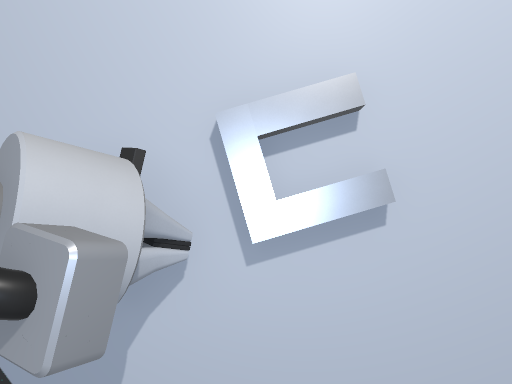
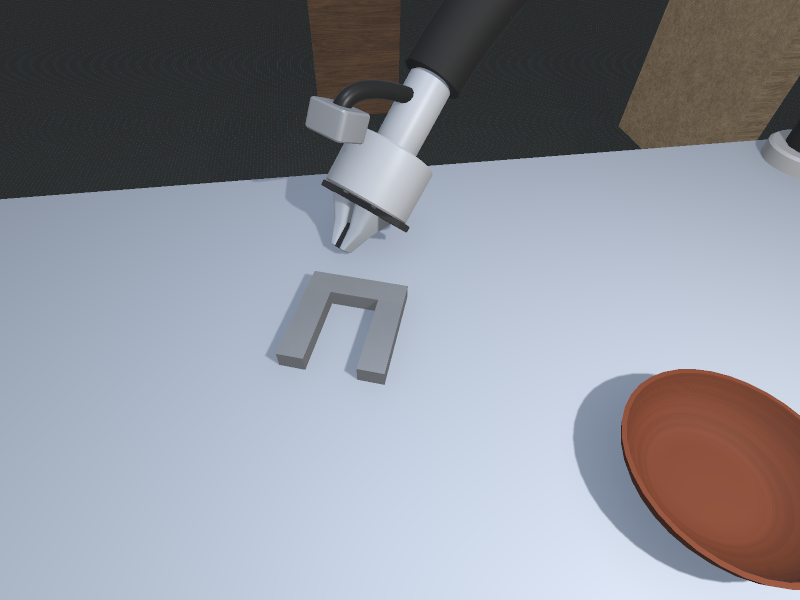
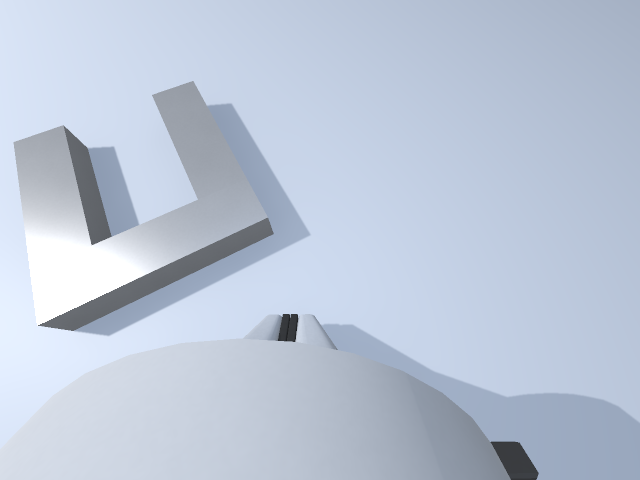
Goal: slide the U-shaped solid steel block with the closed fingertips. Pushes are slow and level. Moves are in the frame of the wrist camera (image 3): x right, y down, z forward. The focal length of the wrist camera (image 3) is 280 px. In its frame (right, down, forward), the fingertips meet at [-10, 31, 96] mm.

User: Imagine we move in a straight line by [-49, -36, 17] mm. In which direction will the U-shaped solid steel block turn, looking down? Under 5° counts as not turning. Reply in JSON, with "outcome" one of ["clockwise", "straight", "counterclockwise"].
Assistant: {"outcome": "straight"}
